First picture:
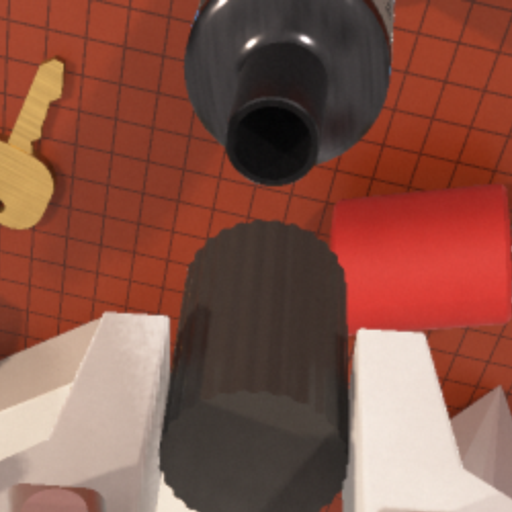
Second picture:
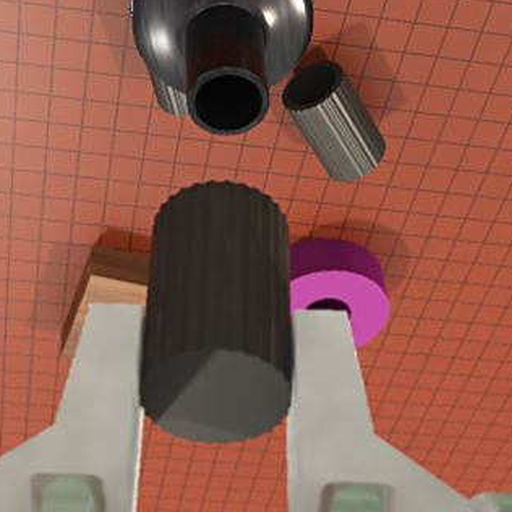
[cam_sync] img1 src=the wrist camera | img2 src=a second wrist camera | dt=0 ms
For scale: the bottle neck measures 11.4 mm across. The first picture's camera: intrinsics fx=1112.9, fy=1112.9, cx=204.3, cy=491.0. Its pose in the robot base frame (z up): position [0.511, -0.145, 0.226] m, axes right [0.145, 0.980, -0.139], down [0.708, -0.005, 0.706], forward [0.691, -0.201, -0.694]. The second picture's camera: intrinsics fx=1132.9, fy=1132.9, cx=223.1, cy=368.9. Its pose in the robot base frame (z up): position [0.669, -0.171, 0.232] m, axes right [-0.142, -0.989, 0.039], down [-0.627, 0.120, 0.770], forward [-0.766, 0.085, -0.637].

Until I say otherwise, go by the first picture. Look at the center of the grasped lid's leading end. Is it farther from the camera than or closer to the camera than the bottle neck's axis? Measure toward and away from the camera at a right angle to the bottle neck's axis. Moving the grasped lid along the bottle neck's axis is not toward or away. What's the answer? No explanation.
Farther

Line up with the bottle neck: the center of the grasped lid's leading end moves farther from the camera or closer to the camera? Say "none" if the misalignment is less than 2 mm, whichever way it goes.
none
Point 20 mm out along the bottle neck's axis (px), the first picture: (253, 237)
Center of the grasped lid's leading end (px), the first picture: (265, 290)
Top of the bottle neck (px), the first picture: (272, 144)
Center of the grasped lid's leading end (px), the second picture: (220, 232)
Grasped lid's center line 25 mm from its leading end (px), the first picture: (253, 460)
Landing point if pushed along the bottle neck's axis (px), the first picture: (288, 157)
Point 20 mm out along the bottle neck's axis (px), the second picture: (234, 202)

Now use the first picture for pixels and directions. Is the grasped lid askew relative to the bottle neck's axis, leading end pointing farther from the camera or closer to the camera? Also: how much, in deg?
0°

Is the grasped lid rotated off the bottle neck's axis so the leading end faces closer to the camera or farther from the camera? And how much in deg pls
0°
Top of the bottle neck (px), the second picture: (228, 103)
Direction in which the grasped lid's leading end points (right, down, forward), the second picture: [0.02, -0.77, 0.64]

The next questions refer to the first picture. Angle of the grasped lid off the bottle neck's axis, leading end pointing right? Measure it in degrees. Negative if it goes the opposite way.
-3
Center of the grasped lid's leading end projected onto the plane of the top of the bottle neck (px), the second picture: (213, 94)
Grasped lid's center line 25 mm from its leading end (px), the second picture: (215, 395)

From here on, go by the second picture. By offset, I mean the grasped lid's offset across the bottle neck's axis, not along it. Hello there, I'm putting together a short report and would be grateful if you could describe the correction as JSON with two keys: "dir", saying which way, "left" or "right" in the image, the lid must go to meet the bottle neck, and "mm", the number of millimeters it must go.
{"dir": "right", "mm": 1.9}
